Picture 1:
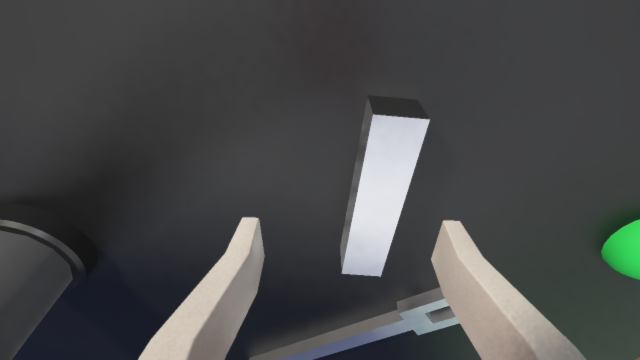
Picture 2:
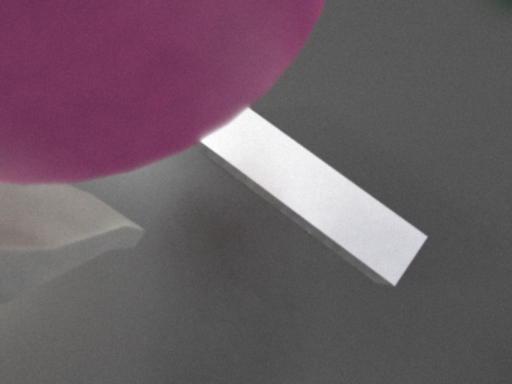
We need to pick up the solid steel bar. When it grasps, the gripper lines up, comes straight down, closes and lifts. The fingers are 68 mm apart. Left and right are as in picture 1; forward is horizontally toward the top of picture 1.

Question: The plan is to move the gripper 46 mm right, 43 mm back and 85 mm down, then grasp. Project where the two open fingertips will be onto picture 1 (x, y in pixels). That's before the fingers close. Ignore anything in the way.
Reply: [356, 192] and [456, 194]

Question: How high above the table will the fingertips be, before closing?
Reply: 12 mm

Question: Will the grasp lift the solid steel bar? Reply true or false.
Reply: false

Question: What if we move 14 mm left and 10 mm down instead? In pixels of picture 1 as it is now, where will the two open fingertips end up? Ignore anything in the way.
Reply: [232, 221] and [396, 223]

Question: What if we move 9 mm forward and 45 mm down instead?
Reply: [275, 157] and [414, 159]
